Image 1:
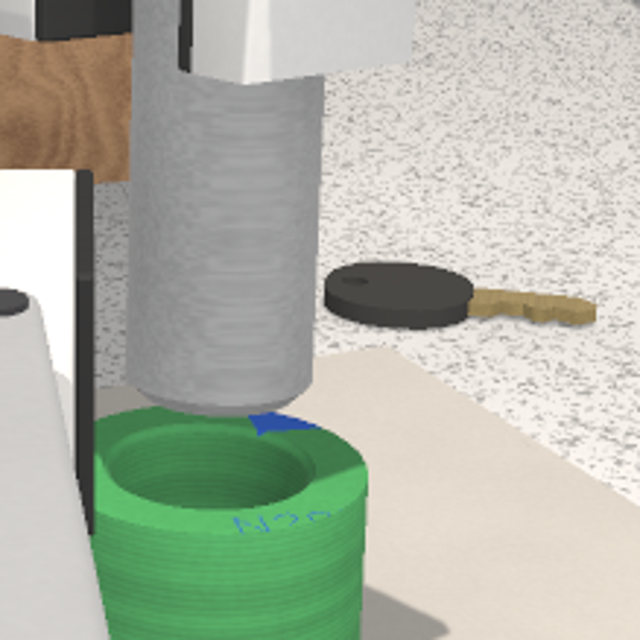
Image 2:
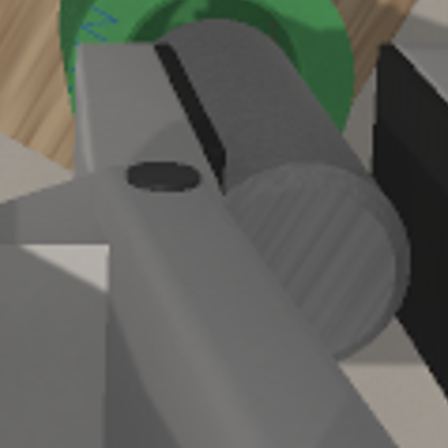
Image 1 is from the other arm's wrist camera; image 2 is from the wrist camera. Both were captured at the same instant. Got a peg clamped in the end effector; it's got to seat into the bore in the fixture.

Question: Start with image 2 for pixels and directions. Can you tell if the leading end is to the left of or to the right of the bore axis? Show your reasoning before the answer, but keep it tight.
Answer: Leading end at [210, 98], bore at [211, 81]
Gap along the axis ≈ 7.4 mm
Pushed straight in, it lands at [202, 81]
Its miss has a component of 8.8 px left
Scale that way ≈ 9.9 px/mm
Offset = 8.8 / 9.9 = 0.9 mm
Answer: Left
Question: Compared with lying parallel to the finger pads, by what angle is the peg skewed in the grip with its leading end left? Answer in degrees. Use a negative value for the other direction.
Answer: 0
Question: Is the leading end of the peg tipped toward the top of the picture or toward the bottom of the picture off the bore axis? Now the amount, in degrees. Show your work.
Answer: Leading end at [210, 98]
30 mm back along its center line: [263, 197]
If it were straight, that would be at [248, 182]
The difference has a component of 15.5 px toward the bottom of the picture
At about 11.46 px/mm, that's 15.5 / 11.46 = 1.4 mm
Its back end leans asin(1.4 / 30) = 3° that way, so its leading end points toward the top of the picture
Answer: Up, 3°
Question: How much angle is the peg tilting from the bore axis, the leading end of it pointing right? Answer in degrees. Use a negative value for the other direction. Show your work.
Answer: Leading end at [210, 98]
30 mm back along its center line: [263, 197]
If it were straight, that would be at [248, 182]
The difference has a component of 15.6 px right
At about 11.95 px/mm, that's 15.6 / 11.95 = 1.3 mm
Its back end leans asin(1.3 / 30) = 2° that way, so its leading end points left
Answer: -2
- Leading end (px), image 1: [217, 391]
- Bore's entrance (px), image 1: [208, 464]
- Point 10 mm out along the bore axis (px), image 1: [211, 361]
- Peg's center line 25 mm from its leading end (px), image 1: [226, 118]
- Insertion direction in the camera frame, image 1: [-0.01, 0.97, 0.26]
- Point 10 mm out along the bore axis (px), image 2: [222, 104]
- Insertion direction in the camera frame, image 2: [0.04, -0.19, 0.98]
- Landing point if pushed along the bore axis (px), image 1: [215, 467]
